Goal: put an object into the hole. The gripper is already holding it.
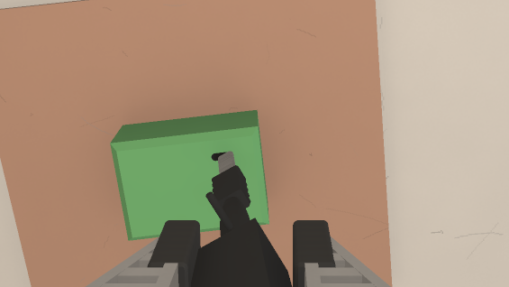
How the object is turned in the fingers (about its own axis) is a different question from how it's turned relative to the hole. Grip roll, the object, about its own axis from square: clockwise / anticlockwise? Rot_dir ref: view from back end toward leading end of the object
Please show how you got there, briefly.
Across its leading end, its midline runs from (218, 160) to (232, 152)
Square in the fingers, that would run from (217, 156) to (233, 155)
So it's rolled about 28° anticlockwise
=> Anticlockwise
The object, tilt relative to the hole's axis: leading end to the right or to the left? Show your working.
Leading end at (225, 156)
50 mm back along its center line: (239, 255)
If it were straight, that would be at (214, 254)
The difference has a component of 25.5 px to the right
At about 5.02 px/mm, that's 25.5 / 5.02 = 5.1 mm
Its back end leans asin(5.1 / 50) = 6° that way, so its leading end points to the left
=> Left
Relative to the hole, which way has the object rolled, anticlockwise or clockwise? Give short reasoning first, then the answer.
Across its leading end, its midline runs from (218, 160) to (232, 152)
Matched to the hole, that would run from (217, 157) to (233, 155)
So it's rolled about 22° anticlockwise
=> Anticlockwise
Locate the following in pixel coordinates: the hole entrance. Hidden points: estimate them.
(220, 156)
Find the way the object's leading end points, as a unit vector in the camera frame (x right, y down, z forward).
[-0.15, -0.24, 0.96]
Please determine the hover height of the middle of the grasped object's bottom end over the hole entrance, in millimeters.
0.6 mm
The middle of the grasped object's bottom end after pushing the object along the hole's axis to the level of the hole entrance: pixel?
(225, 155)
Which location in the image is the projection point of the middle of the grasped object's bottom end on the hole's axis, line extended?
(220, 157)
